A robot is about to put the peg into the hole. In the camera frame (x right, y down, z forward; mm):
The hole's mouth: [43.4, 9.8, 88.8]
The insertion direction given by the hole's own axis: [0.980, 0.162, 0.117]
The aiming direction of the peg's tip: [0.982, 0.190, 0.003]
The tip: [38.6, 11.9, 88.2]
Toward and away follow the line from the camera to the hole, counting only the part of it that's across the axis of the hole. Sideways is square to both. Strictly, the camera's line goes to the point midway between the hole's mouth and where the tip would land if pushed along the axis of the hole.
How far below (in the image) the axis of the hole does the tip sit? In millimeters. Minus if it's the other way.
3
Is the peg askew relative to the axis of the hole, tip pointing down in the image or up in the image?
down
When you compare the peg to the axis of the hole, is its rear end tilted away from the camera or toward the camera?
away
